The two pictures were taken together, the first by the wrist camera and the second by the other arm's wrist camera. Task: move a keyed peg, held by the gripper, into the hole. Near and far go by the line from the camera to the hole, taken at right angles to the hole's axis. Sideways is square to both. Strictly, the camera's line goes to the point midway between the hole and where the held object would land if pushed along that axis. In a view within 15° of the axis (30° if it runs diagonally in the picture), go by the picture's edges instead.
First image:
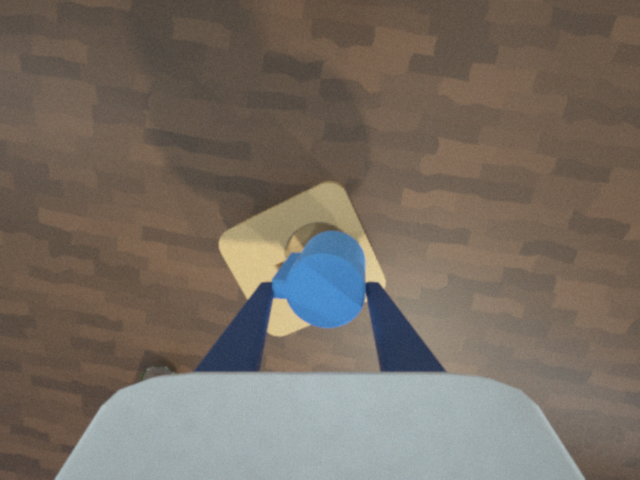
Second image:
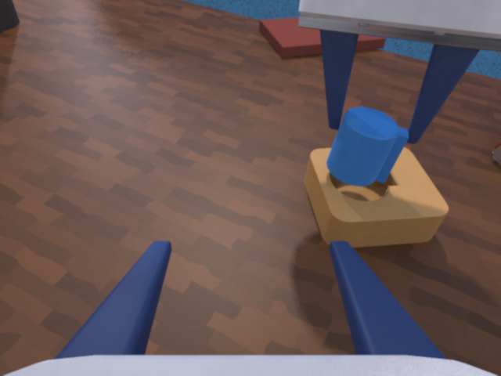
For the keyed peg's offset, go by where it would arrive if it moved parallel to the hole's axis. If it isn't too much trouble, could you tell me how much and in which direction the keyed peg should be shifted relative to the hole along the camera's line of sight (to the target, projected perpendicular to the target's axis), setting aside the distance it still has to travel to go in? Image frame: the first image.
1.0 mm away from the camera

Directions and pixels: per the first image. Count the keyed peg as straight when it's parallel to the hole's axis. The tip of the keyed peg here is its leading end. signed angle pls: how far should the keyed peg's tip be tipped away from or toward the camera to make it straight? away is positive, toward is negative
+3°

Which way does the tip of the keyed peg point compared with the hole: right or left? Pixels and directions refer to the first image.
Right

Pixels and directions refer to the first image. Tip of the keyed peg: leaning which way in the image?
Right

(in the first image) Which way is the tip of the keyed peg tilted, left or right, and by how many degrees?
Right, 5 degrees

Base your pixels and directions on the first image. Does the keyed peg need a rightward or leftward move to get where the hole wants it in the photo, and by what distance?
Leftward, 7.0 mm

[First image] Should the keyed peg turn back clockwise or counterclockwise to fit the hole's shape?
counterclockwise

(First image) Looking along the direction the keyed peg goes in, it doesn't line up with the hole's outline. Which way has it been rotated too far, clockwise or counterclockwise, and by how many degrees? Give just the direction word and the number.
clockwise 26
